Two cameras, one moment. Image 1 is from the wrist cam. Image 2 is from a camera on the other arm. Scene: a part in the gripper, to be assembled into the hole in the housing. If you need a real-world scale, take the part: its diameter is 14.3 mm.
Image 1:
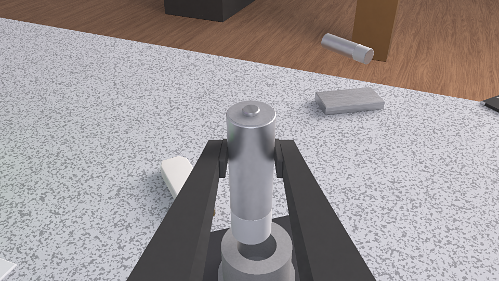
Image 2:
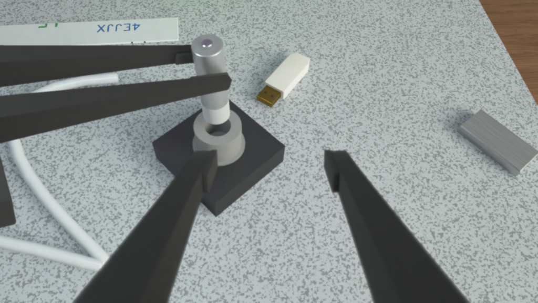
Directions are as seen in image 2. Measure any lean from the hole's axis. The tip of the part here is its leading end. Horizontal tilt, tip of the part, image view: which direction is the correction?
Left
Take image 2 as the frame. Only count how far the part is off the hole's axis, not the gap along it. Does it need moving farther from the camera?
No.
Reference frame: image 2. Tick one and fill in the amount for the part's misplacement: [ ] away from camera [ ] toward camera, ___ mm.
Away from camera, 2.1 mm
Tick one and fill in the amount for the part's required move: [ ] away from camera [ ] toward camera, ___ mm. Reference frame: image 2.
Toward camera, 2.1 mm
